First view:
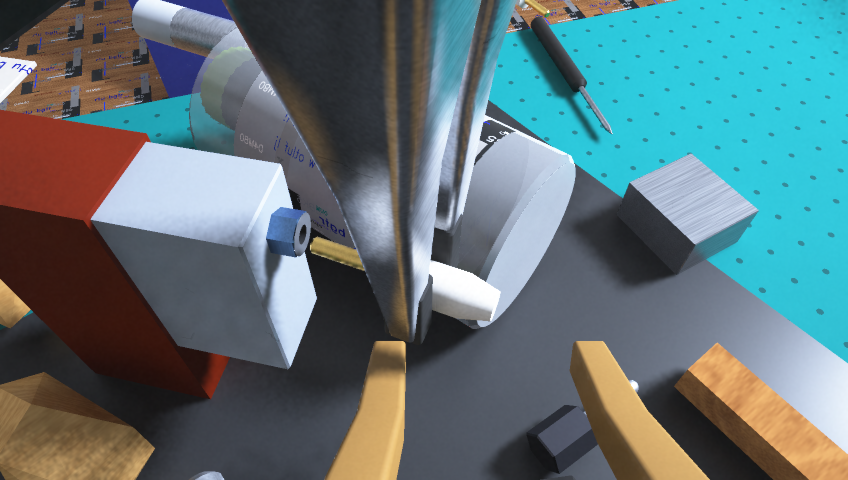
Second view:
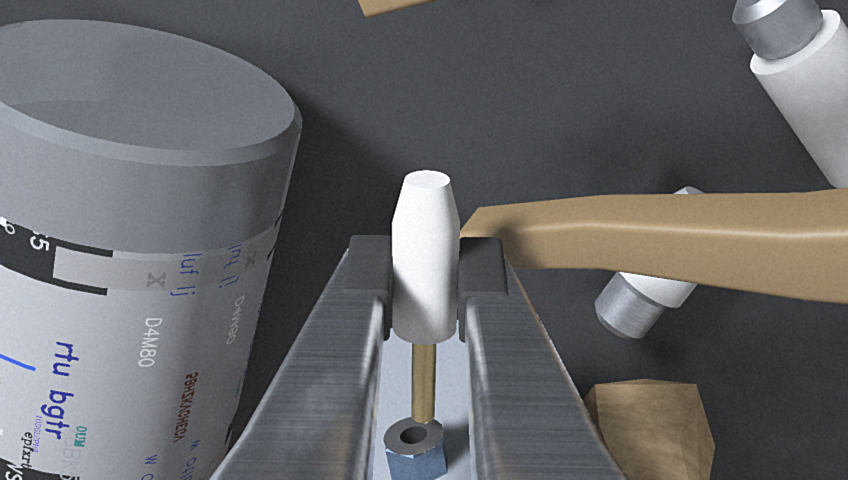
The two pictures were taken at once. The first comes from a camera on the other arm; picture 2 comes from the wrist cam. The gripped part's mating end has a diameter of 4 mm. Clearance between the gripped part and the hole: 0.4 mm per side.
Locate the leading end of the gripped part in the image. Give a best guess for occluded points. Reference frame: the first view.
x=312, y=244
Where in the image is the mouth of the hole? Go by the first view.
x=302, y=234
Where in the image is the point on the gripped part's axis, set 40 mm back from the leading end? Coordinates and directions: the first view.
x=478, y=300
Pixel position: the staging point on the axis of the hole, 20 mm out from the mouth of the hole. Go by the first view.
x=386, y=249
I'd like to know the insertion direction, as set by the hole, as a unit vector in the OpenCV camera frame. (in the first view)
[-0.97, -0.17, 0.14]
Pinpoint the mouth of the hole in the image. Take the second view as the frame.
x=413, y=435
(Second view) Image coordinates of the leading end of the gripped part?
x=422, y=418
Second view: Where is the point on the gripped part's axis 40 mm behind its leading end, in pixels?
x=426, y=202
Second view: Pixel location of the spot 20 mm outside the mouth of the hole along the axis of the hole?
x=394, y=336
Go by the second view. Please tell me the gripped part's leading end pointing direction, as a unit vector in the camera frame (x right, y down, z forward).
[-0.01, 0.89, 0.46]
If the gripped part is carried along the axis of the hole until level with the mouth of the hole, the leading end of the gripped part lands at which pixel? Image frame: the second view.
x=425, y=433
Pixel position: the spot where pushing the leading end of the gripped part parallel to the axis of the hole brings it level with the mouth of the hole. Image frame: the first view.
x=299, y=241
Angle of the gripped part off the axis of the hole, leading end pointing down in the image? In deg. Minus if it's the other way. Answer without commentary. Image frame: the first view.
-7.9
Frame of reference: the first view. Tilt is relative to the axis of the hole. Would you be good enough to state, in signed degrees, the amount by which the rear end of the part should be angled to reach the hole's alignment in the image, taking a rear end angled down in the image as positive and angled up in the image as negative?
-7.9°
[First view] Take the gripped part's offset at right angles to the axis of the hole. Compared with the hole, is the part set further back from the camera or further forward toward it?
Further forward
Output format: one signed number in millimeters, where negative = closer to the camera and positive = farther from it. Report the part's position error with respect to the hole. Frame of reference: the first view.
-1.2
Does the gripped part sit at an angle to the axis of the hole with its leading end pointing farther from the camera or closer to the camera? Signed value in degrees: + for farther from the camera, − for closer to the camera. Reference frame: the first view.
5.3
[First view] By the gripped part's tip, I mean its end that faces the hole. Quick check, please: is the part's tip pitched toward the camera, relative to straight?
No
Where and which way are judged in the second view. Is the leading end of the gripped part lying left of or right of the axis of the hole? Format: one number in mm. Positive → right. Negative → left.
2.1
